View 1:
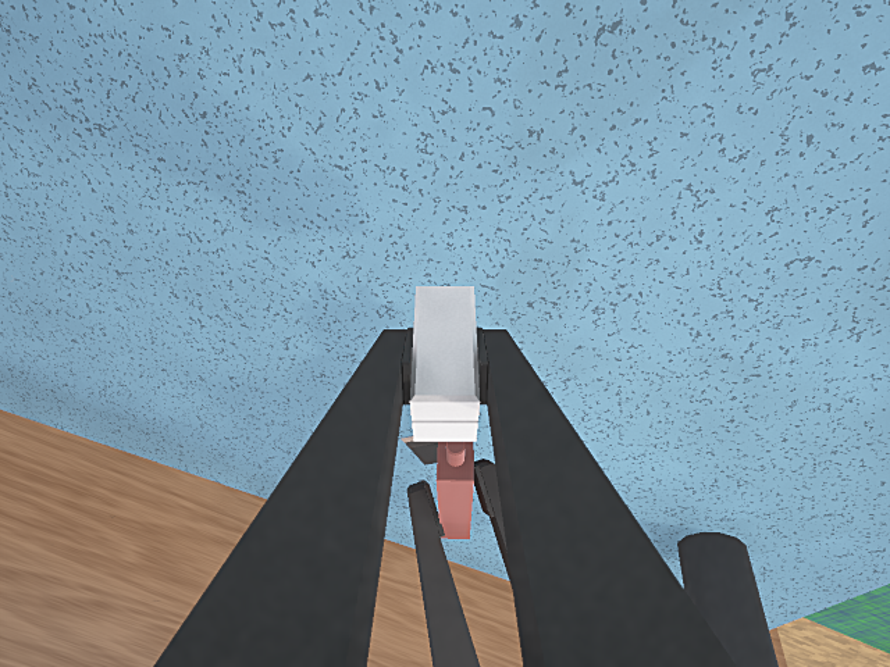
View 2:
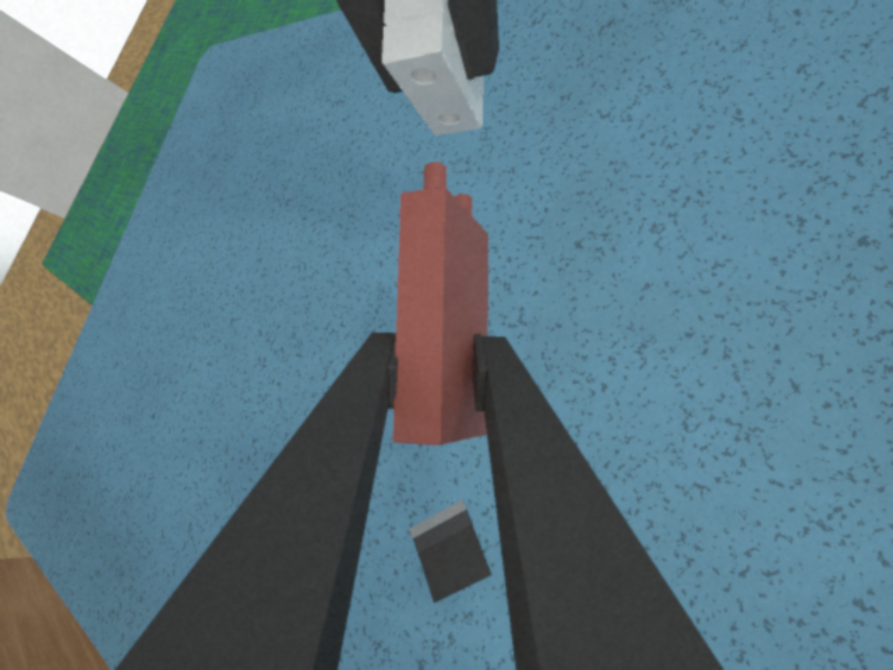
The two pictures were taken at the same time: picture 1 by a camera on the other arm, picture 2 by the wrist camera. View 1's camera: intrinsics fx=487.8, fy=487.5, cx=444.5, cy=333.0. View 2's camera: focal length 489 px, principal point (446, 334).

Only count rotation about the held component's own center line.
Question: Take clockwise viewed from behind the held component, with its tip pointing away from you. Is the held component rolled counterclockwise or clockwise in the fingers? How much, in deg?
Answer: 22.7° counterclockwise

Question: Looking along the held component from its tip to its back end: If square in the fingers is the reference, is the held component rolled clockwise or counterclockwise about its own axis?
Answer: clockwise

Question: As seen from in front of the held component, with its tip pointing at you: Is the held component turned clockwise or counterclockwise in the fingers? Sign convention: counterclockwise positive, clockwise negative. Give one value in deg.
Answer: -22.7
